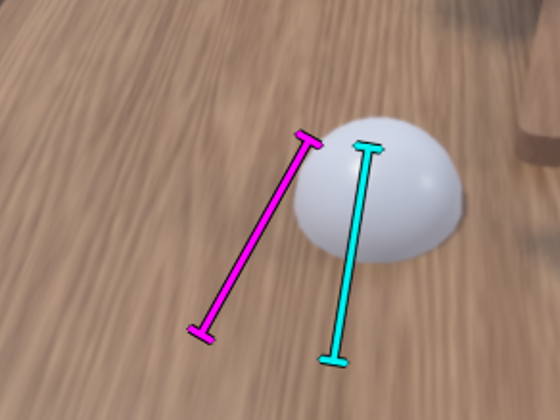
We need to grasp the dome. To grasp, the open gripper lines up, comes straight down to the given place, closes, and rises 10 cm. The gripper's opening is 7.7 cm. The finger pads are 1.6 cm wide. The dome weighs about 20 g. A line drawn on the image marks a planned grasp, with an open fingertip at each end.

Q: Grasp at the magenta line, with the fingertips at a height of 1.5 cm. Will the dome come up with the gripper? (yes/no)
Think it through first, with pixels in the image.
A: Open fingertips: (200, 334) and (309, 139)
Way in: a finger hits the dome at (336, 130).
Answer: no
